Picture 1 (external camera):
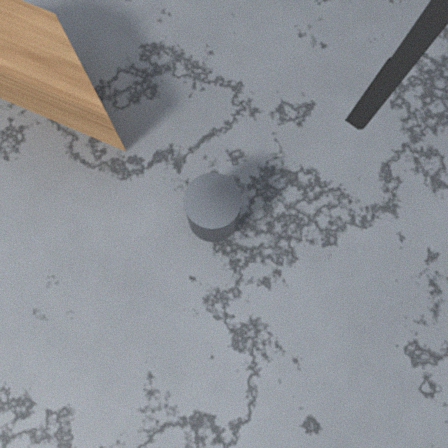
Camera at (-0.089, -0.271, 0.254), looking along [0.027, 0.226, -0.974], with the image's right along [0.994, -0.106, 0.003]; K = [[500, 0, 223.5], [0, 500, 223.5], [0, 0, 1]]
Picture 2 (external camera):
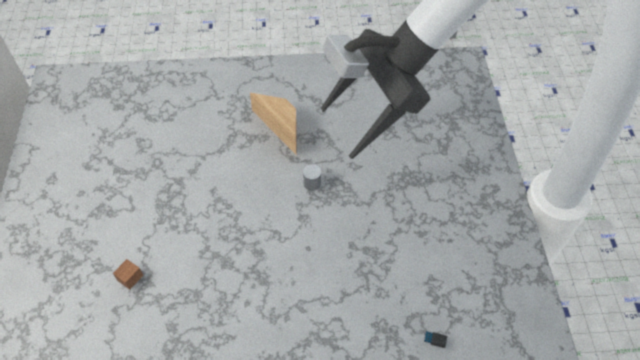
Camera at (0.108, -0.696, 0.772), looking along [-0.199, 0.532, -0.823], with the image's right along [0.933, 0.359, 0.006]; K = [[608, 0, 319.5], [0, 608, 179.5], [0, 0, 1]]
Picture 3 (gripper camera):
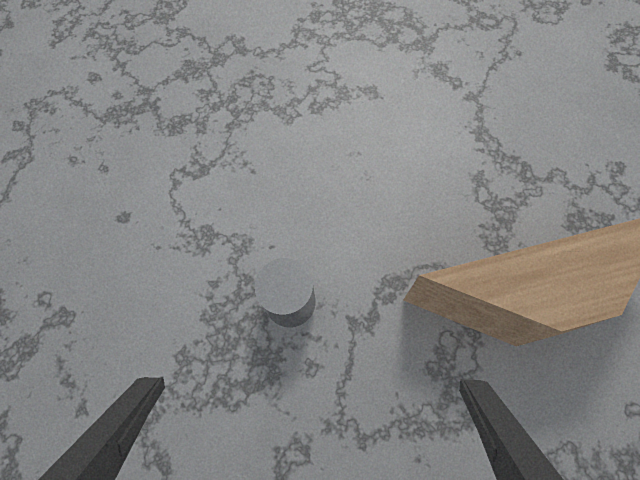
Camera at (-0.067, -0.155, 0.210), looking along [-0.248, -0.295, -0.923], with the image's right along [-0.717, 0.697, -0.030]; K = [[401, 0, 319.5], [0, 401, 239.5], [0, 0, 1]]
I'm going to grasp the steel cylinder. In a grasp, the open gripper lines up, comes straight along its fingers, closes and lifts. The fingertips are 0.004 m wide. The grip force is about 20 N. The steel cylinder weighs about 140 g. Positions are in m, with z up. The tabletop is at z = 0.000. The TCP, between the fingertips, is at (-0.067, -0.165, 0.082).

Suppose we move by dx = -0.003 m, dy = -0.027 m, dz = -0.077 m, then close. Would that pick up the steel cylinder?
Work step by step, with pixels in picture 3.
Open fingertips: (198, 345) and (375, 346)
Their height above the table: 0.005 m
Way in: clear.
Between the pads: nothing. They close 0.011 m to the side of it.
Answer: No

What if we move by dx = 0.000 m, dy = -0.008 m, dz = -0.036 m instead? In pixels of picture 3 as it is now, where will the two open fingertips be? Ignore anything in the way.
(187, 370) and (415, 372)

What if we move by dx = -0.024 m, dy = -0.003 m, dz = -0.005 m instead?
(224, 324) and (494, 325)
